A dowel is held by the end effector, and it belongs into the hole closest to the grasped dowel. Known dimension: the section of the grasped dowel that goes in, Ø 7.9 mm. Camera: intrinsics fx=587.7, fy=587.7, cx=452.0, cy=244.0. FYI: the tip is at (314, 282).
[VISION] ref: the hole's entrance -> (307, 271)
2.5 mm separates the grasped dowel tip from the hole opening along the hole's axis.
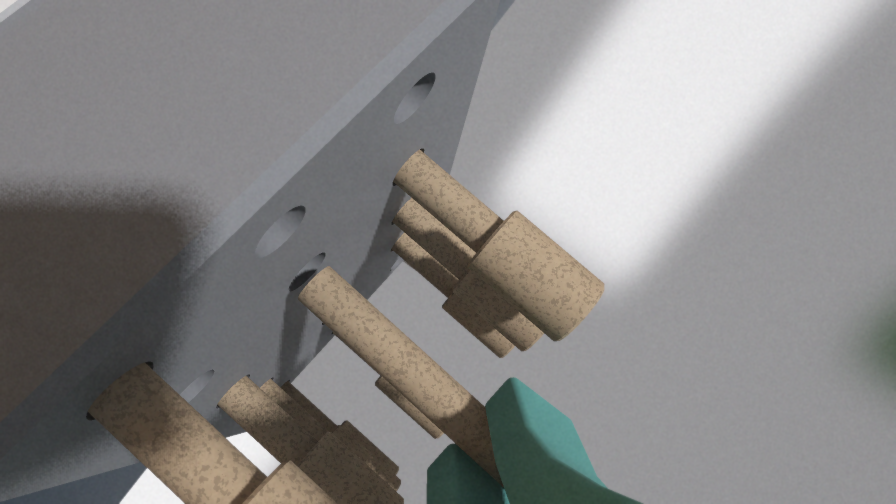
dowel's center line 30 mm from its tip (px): (441, 398)
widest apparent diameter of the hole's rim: 52 px
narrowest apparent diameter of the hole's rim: 12 px
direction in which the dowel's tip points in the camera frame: [-0.75, -0.66, 0.05]
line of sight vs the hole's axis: 76.8°
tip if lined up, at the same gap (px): (317, 281)
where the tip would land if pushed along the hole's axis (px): (303, 273)
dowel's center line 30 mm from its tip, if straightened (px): (443, 397)
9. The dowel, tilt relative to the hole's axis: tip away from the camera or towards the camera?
towards
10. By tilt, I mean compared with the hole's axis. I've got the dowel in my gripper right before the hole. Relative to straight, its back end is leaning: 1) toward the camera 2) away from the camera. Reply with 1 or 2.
2
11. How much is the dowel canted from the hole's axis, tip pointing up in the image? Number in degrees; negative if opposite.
+0.7
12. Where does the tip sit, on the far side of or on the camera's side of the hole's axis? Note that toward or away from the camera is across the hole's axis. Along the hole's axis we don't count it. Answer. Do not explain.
camera's side
